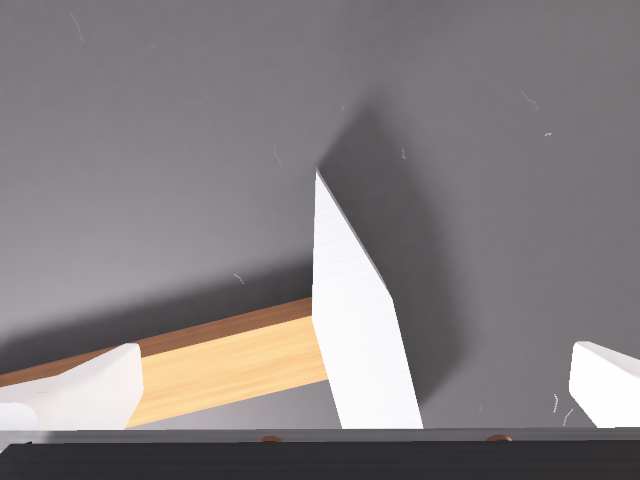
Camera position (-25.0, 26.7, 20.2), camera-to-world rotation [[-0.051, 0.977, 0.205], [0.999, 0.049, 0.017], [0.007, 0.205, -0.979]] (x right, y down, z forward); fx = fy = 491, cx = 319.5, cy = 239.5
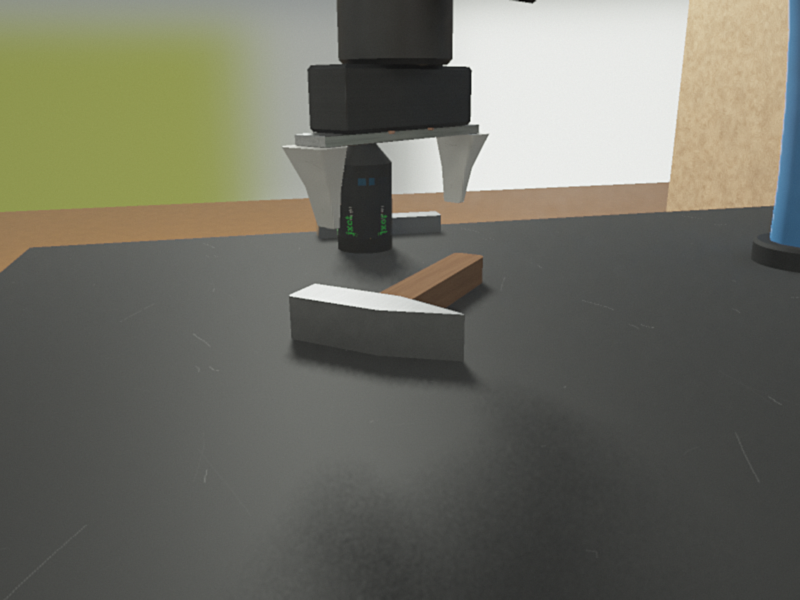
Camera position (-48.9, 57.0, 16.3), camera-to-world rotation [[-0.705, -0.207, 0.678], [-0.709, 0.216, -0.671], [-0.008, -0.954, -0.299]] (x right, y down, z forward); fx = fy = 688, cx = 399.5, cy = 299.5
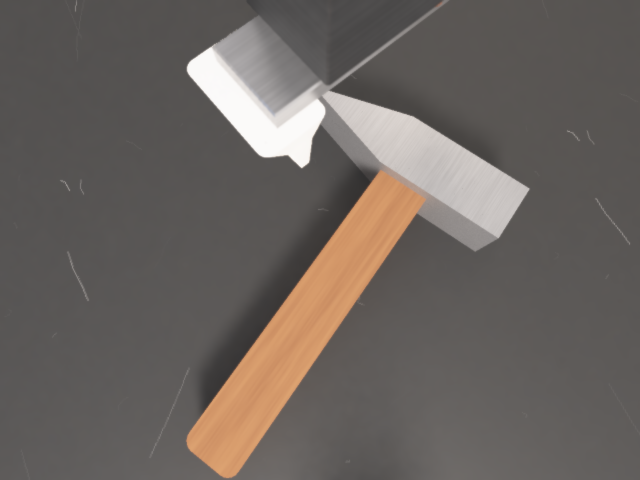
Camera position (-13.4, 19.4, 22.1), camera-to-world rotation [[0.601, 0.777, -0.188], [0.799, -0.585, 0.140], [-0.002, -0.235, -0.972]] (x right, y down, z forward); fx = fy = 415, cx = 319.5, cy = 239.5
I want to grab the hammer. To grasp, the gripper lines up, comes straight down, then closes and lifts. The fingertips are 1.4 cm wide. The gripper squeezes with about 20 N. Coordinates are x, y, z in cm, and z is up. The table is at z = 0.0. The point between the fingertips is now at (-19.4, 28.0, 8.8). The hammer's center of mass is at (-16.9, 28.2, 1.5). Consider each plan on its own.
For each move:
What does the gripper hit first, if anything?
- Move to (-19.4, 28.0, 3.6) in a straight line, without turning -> Nothing
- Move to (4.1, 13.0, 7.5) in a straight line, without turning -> The bottle
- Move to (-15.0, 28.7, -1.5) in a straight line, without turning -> The hammer
